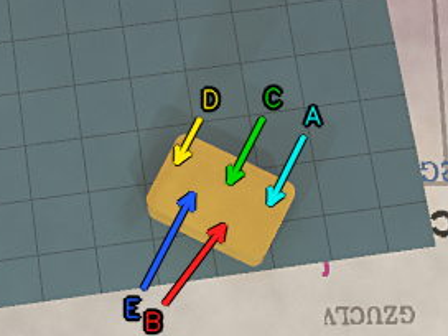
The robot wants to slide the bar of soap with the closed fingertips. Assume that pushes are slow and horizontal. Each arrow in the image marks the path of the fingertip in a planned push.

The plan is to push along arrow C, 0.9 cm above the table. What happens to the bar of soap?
It slides along with almost no turn.

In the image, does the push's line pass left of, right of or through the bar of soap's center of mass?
Through it

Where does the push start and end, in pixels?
From (262, 119) to (229, 182)
